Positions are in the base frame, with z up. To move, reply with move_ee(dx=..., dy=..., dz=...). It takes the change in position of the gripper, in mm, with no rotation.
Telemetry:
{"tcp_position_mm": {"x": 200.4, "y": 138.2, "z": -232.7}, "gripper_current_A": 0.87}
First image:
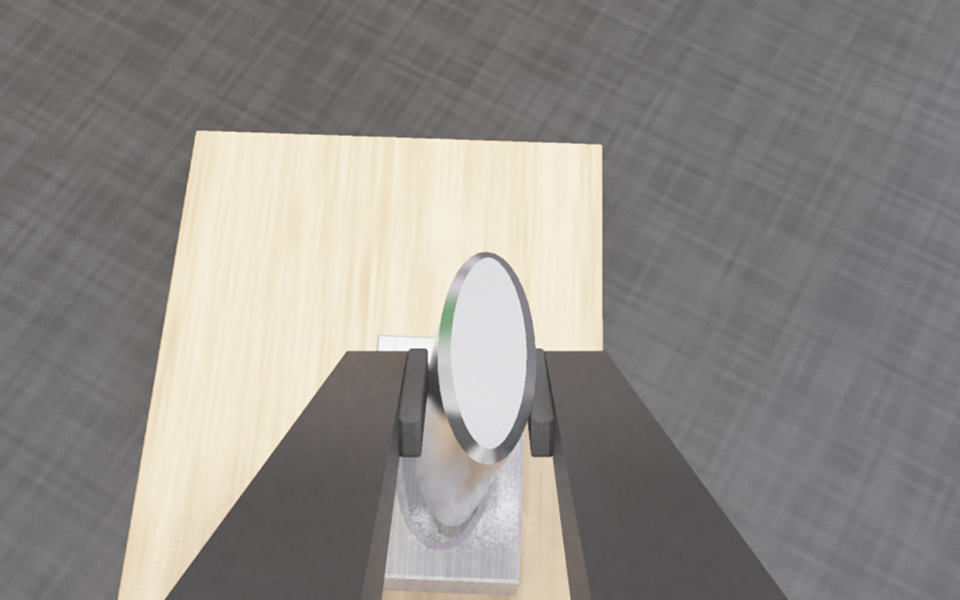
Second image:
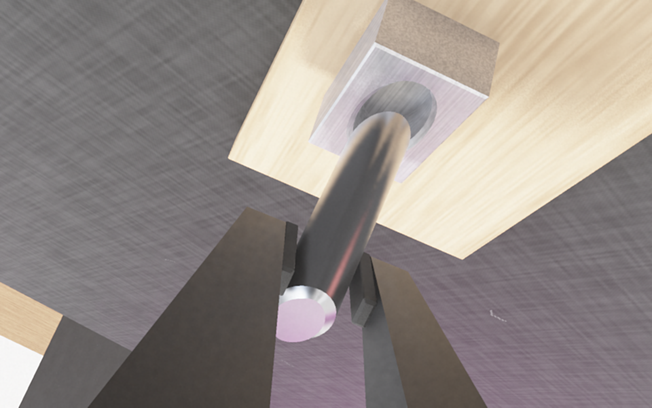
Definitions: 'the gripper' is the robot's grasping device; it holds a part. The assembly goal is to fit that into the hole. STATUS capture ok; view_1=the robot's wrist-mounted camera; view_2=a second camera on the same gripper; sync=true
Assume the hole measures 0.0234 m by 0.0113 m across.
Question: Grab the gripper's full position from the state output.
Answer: {"x": 200.4, "y": 138.2, "z": -232.7}

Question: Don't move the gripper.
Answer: move_ee(dx=0.0, dy=0.0, dz=0.0)
